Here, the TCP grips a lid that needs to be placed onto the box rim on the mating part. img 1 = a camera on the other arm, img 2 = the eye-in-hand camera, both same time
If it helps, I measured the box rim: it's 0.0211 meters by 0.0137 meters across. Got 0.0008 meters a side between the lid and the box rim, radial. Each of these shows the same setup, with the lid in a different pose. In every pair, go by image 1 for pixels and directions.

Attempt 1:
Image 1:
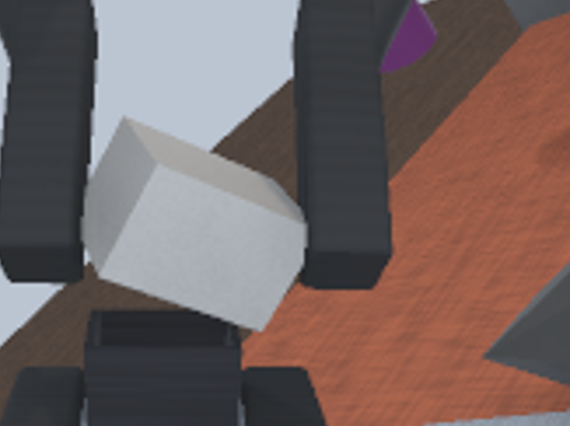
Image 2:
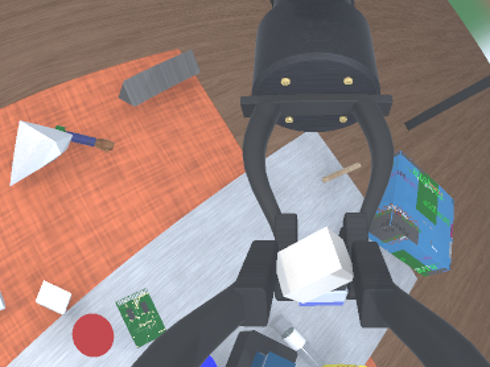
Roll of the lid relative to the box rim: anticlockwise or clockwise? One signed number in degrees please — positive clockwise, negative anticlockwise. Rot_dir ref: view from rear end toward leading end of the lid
-17.3
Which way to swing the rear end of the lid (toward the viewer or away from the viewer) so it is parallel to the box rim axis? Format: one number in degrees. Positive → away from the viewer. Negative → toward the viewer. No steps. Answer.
0.6
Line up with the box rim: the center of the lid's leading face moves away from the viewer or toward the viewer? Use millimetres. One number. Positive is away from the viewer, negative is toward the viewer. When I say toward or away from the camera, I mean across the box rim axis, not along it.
-3
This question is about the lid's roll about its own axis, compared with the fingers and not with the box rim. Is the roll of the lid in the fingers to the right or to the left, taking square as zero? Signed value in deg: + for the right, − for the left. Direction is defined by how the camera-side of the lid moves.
19.2
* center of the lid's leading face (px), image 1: [164, 274]
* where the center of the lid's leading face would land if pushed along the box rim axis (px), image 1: [164, 319]
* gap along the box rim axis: 7 mm

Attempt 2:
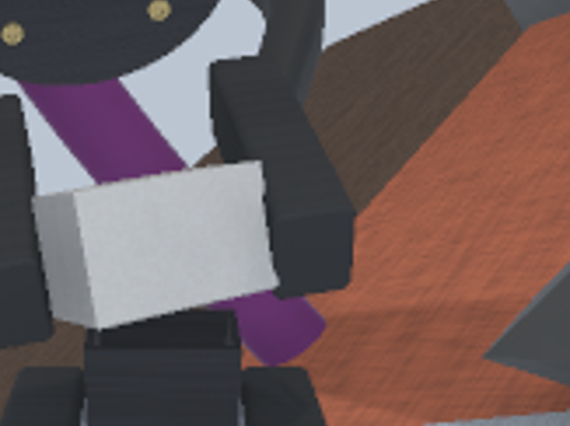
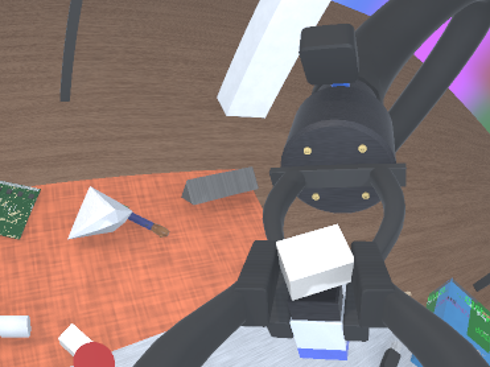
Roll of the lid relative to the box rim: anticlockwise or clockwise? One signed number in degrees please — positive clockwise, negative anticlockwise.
-26.4
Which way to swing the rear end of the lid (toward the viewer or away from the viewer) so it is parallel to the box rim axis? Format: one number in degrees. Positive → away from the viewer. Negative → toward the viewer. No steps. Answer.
-13.3
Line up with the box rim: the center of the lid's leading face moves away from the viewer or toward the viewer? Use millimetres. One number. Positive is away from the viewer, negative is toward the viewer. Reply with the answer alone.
4
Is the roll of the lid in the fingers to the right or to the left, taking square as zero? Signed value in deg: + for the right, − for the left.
20.1
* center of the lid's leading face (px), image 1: [161, 302]
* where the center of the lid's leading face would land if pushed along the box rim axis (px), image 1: [161, 341]
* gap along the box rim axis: 6 mm
